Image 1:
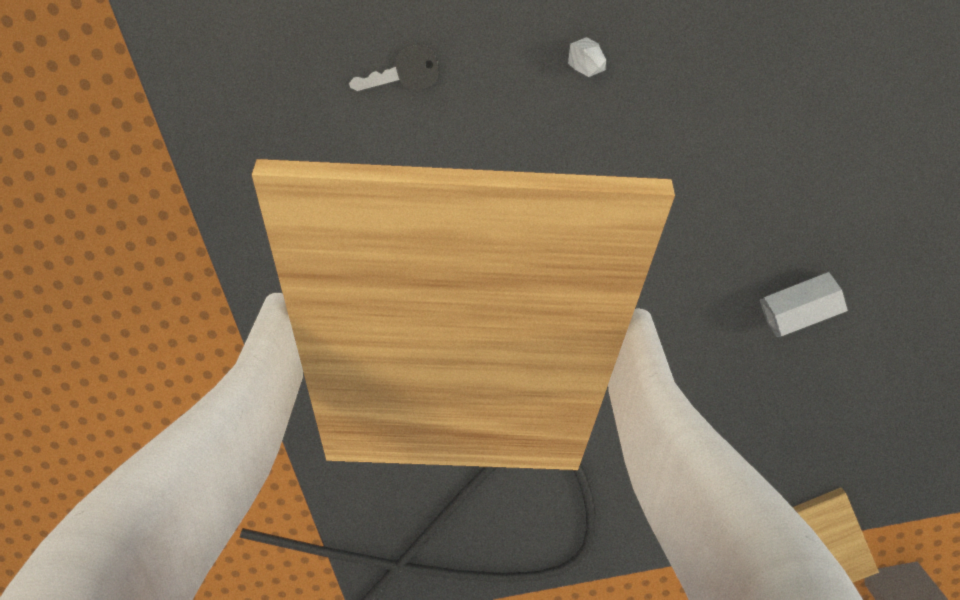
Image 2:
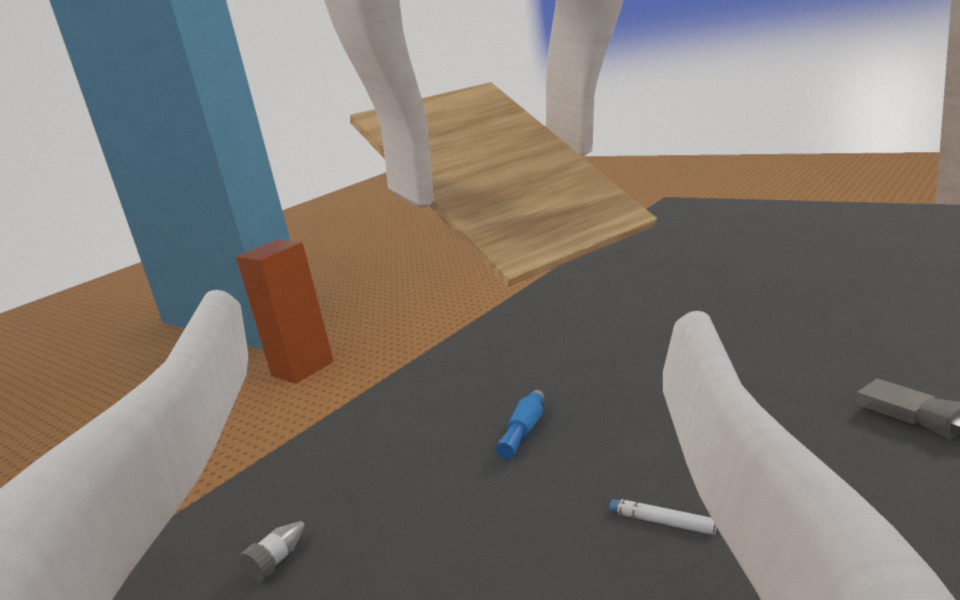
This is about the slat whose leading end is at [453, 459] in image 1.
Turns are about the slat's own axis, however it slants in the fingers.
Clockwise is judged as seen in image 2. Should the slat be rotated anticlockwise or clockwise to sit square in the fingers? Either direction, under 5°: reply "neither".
neither

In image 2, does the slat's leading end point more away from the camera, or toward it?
Toward

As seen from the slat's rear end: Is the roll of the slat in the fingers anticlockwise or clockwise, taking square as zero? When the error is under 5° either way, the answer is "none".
none
